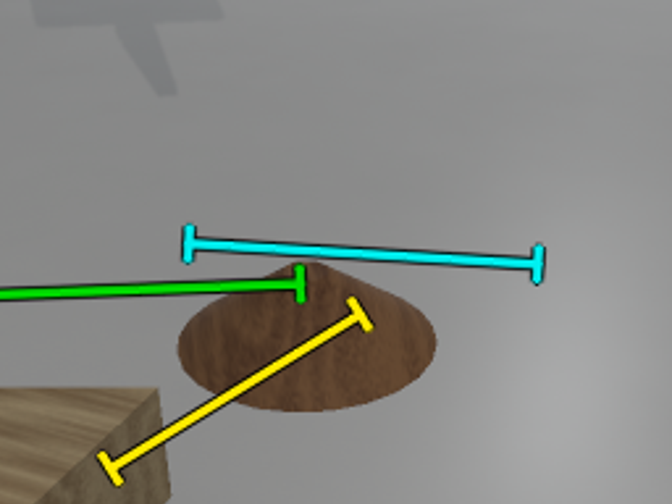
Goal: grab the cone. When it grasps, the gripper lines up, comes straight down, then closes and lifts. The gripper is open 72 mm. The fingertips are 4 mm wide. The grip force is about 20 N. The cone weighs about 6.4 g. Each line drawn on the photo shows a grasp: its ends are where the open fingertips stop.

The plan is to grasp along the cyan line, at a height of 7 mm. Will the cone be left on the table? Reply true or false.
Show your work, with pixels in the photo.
Open fingertips: [188, 243] and [537, 264]
Way in: clear.
Between the pads: nothing. They close 5 mm short of it.
Answer: true
